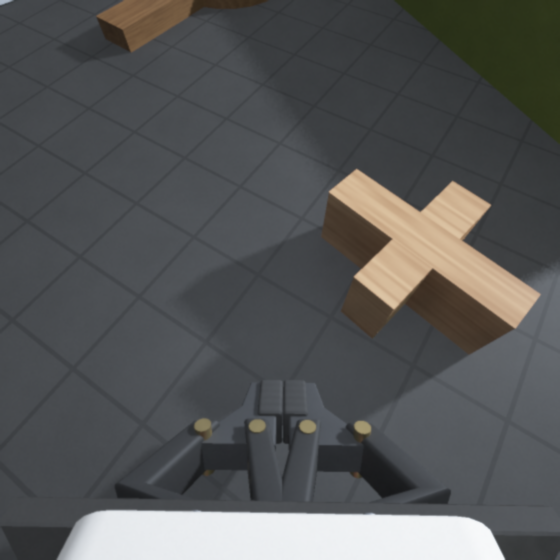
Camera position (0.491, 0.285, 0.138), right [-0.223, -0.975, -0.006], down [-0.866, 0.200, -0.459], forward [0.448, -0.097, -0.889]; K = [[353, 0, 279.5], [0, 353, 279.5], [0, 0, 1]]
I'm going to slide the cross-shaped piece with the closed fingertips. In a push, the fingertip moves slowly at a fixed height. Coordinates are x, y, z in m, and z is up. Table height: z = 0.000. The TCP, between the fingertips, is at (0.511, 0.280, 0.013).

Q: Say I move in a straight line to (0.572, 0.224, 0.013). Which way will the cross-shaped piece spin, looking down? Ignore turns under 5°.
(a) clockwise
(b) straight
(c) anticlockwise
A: a

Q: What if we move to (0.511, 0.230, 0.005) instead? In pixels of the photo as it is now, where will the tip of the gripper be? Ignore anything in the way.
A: (413, 367)

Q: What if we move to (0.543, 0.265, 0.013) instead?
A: (301, 300)
